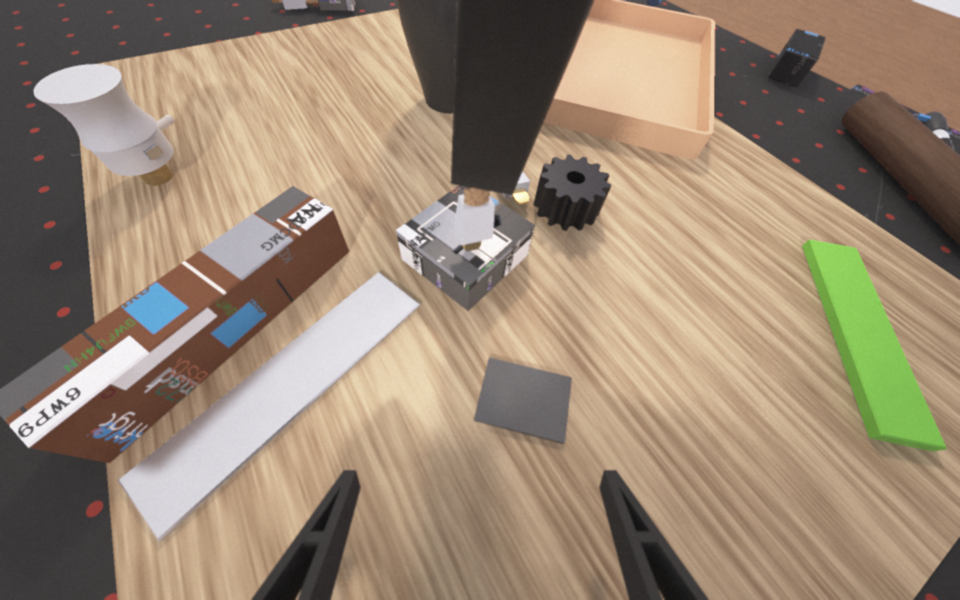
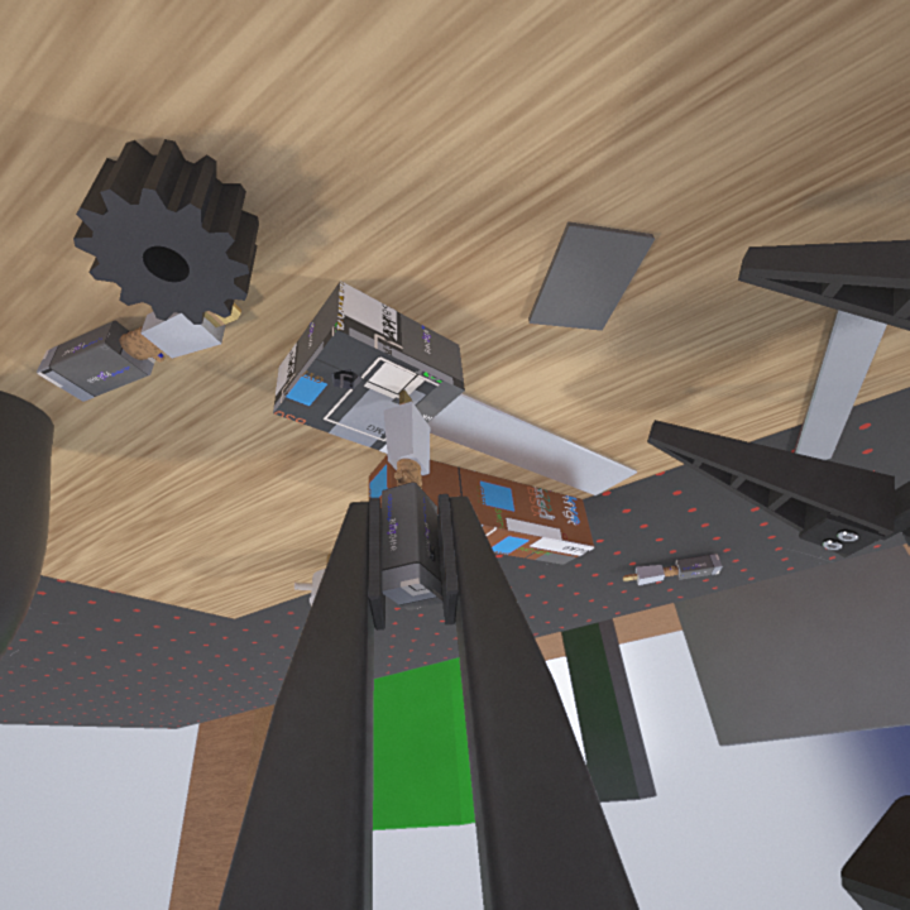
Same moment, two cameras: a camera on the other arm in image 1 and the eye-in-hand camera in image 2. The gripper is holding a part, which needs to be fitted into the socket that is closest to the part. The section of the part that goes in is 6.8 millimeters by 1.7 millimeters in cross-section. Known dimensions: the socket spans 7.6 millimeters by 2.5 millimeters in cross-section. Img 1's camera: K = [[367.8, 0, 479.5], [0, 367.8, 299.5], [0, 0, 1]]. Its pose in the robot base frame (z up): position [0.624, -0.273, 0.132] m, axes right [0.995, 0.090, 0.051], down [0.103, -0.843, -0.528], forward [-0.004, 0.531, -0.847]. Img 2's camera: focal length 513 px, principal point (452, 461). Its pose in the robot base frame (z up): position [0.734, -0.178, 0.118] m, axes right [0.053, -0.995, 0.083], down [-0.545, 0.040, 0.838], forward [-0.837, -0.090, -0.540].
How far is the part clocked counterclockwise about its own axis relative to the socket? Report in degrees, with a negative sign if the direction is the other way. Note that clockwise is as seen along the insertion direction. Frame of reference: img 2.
-30
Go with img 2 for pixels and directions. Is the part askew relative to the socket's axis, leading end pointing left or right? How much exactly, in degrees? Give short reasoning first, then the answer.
Leading end at (406, 395)
50 mm back along its center line: (411, 551)
If it were straight, that would be at (413, 554)
The difference has a component of 1.7 px left
At about 4.18 px/mm, that's 1.7 / 4.18 = 0.4 mm
Its rear end leans asin(0.4 / 50) = 0° that way
=> 0 deg
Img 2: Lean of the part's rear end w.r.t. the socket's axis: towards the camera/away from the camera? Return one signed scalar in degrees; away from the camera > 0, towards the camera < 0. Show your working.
Leading end at (406, 395)
50 mm back along its center line: (411, 551)
If it were straight, that would be at (413, 554)
The difference has a component of 2.4 px towards the camera
At about 1.65 px/mm, that's 2.4 / 1.65 = 1.5 mm
Its rear end leans asin(1.5 / 50) = 2° that way, so its leading end points away from the camera
=> -2
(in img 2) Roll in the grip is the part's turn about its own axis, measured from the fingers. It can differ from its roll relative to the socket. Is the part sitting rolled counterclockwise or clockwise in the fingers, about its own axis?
Counterclockwise
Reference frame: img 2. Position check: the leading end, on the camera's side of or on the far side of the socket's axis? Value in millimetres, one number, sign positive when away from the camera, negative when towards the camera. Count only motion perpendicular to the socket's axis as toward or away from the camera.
-4.4
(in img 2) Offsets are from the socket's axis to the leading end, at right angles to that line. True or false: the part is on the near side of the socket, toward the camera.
True
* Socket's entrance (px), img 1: (460, 247)
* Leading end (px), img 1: (471, 249)
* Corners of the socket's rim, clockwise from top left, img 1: (452, 250), (464, 240), (469, 243), (456, 254)
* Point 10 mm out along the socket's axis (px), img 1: (461, 229)
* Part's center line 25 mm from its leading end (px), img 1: (476, 201)
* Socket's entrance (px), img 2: (404, 404)
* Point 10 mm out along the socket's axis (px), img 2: (405, 430)
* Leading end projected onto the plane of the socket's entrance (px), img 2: (406, 394)
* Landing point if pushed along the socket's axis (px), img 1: (471, 249)
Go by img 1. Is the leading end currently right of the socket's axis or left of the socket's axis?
Right
